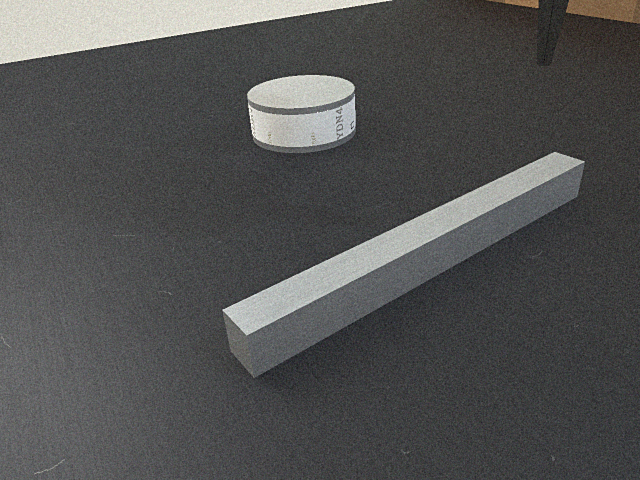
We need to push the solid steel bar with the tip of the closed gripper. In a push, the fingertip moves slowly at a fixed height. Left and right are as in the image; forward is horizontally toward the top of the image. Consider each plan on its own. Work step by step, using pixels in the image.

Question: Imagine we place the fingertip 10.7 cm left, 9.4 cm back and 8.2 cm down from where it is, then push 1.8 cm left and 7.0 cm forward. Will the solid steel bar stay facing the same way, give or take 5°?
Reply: Center of mass: (434, 242)
Path: (308, 365) to (275, 262)
Looking along the push, its line passes 8.1 cm left of the center of mass.
Pushing on the left turns it clockwise.
Answer: No.

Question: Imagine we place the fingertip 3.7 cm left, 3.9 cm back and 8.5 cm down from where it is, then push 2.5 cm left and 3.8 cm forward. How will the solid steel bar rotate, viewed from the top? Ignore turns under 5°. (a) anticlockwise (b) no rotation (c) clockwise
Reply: Center of mass: (434, 242)
Path: (463, 276) to (399, 235)
Looking along the push, its line passes 0.9 cm left of the center of mass.
Pushing on the left turns it clockwise.
Answer: c

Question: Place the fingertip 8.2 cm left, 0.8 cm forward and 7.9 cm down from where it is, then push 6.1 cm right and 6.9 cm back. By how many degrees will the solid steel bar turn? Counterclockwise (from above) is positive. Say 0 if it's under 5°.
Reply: Center of mass: (434, 242)
Path: (359, 220) to (513, 295)
Looking along the push, its line passes 1.6 cm right of the center of mass.
Pushing on the right turns it counterclockwise.
Answer: 33

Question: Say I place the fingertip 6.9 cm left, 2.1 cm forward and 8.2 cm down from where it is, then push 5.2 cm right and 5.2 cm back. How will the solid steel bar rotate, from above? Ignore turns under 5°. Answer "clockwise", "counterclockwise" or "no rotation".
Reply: Center of mass: (434, 242)
Path: (380, 212) to (500, 260)
Looking along the push, its line passes 0.5 cm left of the center of mass.
Pushing on the left turns it clockwise.
Answer: clockwise

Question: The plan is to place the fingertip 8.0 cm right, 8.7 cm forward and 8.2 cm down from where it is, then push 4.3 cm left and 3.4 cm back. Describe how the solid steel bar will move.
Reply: Center of mass: (434, 242)
Path: (599, 148) to (552, 174)
The line of the push goes through the center of mass.
That leaves almost no lever to turn it.
Answer: It slides along with almost no turn.

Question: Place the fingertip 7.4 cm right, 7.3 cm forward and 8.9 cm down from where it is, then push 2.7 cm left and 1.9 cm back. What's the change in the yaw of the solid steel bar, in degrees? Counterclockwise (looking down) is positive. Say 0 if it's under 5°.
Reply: Center of mass: (434, 242)
Path: (597, 169) to (565, 185)
The line of the push goes through the center of mass.
That leaves almost no lever to turn it.
Answer: 0

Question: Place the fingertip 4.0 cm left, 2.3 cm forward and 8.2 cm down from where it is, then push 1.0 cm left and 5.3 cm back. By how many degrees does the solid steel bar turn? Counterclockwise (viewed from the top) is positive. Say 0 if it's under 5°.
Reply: Center of mass: (434, 242)
Path: (433, 206) to (432, 261)
Looking along the push, its line passes 0.1 cm right of the center of mass.
That leaves almost no lever to turn it.
Answer: 0
